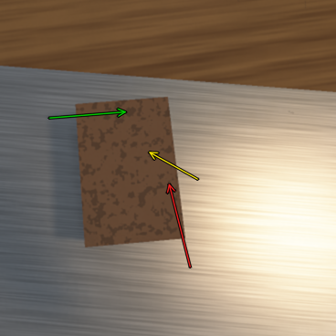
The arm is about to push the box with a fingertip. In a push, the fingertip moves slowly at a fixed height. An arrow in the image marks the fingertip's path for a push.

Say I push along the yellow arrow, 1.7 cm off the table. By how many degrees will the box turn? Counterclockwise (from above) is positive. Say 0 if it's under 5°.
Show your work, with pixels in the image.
The push goes from (197, 179) to (149, 152).
In the image, it goes mostly left.
The center of mass is at (126, 171).
The push's line passes above the center of mass.
Pushing left, above the center of mass, turns it counterclockwise.
Answer: 22
